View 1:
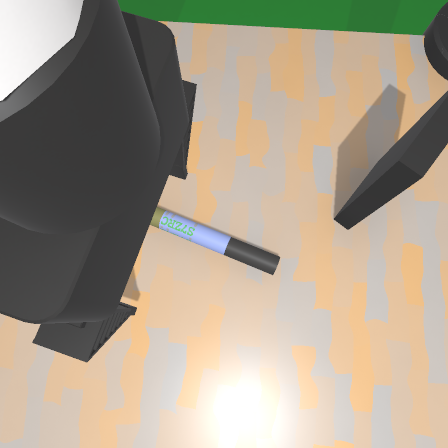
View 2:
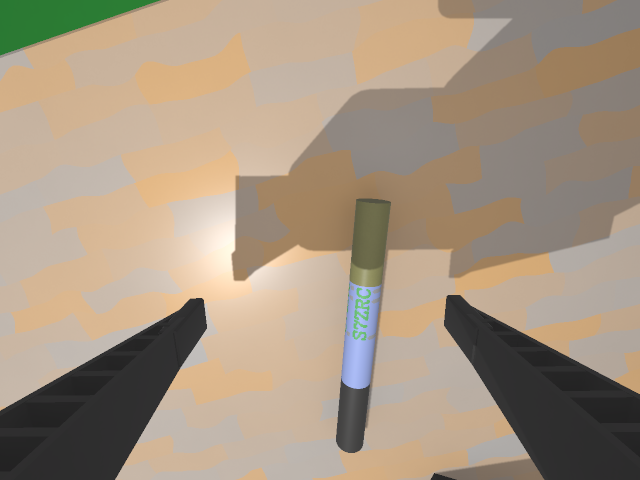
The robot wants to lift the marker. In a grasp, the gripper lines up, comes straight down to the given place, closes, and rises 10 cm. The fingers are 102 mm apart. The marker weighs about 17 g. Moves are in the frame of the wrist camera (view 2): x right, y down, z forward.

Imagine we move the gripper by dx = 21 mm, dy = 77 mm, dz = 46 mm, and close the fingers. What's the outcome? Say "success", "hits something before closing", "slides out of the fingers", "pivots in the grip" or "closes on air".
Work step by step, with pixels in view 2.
Open fingertips: (271, 429) and (448, 427)
Their height above the table: 8 mm
Way in: clear.
The fingers overlap it by 8 mm from their tips.
Width at the pads: 15 mm
Once gripped, the pads press on it about 5° from head-on.
Weight: about 17 g
Center of mass: (360, 333), 62 mm horizontally from the middle of where it's gripped
The pads can hold that.
Answer: success
